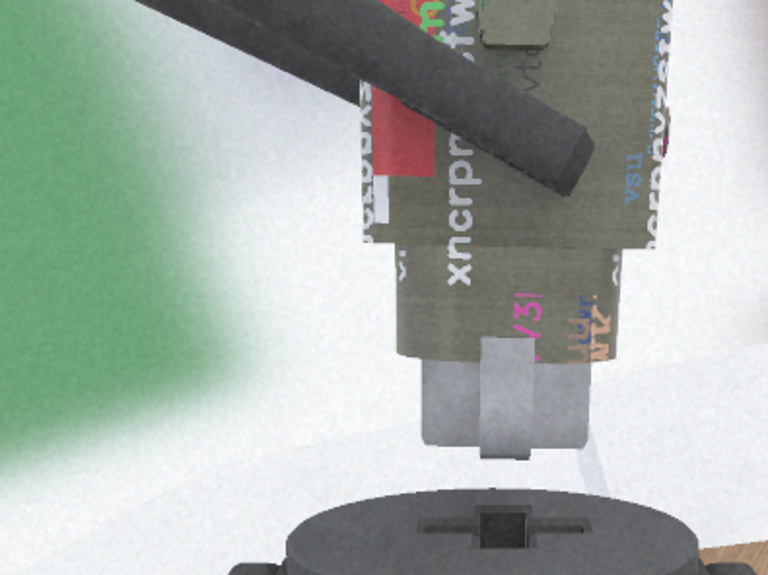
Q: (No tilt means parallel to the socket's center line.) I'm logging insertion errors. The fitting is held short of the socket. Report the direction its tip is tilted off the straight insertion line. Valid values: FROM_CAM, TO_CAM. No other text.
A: FROM_CAM
